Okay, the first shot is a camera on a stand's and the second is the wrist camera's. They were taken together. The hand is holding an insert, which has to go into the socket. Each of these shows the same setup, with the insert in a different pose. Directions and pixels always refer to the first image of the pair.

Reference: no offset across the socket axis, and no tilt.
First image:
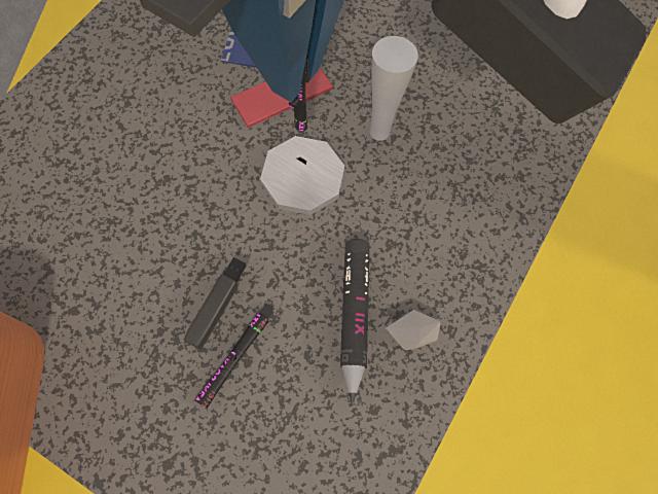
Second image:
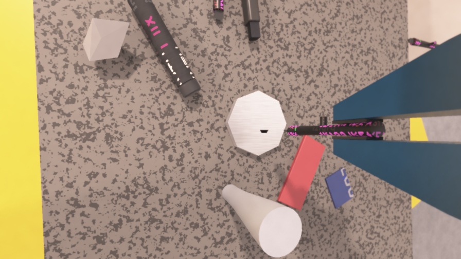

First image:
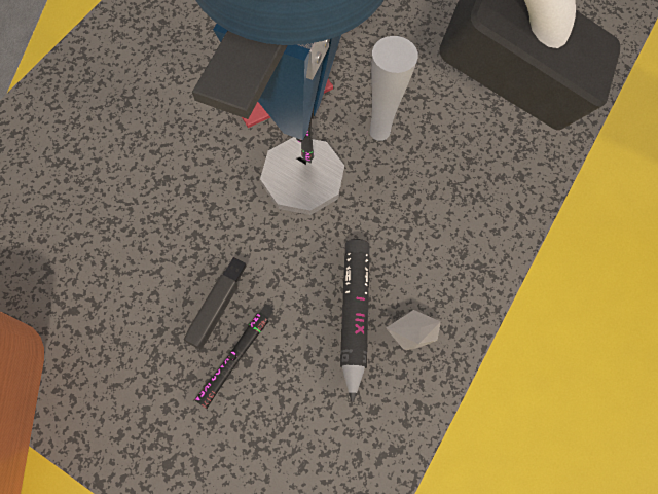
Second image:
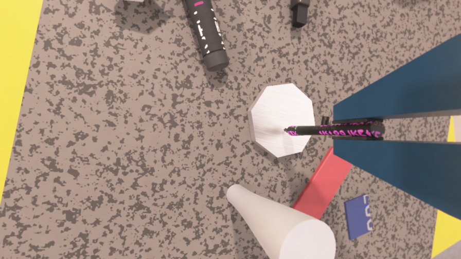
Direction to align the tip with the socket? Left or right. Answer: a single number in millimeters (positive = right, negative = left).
-3.4
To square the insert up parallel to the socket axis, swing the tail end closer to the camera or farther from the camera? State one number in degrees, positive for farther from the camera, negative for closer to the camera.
+1
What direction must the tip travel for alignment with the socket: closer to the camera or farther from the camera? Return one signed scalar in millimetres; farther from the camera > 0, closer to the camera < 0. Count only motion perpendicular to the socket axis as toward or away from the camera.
+1.7
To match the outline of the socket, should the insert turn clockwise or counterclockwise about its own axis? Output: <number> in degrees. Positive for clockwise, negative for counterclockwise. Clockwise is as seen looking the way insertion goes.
0
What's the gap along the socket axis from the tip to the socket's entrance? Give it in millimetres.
1.7 mm

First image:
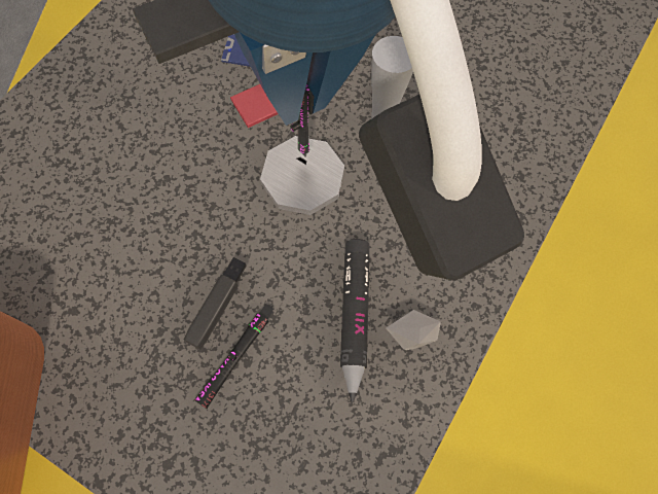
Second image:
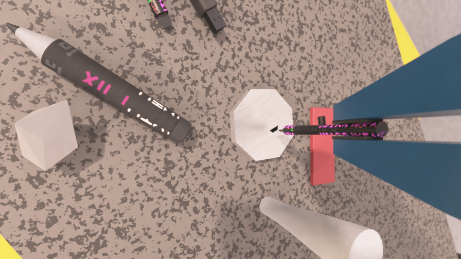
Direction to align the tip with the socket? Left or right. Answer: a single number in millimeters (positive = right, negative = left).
-1.1
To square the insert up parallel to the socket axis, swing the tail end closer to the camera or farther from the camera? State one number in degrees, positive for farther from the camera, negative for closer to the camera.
0
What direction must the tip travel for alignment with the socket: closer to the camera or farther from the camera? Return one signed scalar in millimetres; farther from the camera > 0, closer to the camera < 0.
+1.1
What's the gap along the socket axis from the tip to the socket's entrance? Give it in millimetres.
8.5 mm

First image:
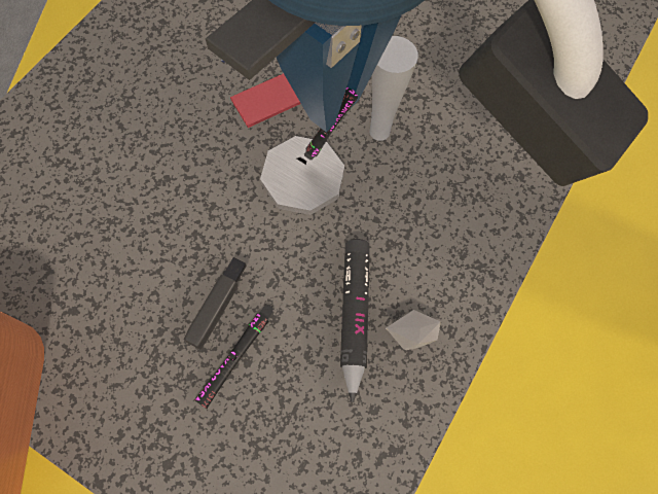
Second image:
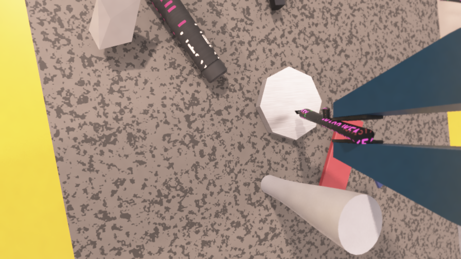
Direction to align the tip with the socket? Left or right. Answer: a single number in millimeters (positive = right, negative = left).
-3.4
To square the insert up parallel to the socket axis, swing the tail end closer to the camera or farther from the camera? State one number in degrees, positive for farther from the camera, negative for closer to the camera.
-1
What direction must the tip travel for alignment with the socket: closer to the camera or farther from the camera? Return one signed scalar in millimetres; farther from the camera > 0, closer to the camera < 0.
+2.3
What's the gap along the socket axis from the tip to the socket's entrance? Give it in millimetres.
6.9 mm
